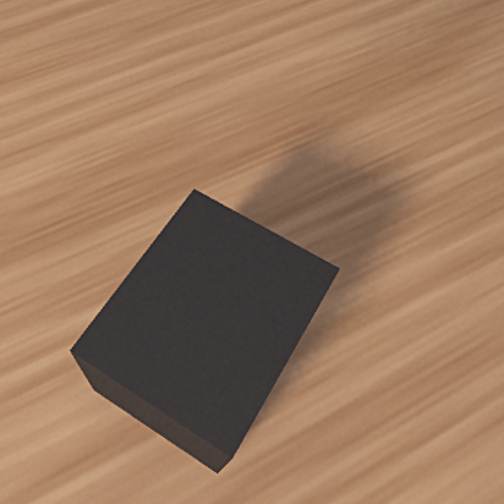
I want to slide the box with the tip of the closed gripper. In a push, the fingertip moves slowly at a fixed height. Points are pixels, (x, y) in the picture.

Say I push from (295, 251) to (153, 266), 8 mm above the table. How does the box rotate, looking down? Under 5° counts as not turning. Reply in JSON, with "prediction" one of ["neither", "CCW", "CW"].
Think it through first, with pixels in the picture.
In the picture, it goes mostly left.
The center of mass is at (206, 334). Projected to the push's height, it's at (203, 349).
The push's line passes above the center of mass.
Pushing left, above the center of mass, turns it counterclockwise.
Answer: {"prediction": "CCW"}
